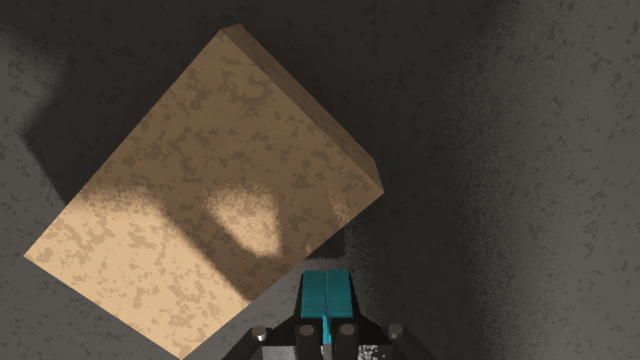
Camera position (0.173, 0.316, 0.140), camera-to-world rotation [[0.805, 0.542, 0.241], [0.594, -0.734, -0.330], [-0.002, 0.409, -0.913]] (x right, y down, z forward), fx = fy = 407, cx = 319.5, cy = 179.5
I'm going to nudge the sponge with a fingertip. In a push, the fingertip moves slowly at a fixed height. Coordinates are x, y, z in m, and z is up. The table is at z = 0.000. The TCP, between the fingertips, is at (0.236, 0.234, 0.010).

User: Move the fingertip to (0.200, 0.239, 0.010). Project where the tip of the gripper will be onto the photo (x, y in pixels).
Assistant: (255, 228)

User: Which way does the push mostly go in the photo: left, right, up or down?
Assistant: left

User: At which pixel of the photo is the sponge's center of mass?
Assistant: (208, 204)

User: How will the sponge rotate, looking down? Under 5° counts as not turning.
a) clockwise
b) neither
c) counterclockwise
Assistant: b
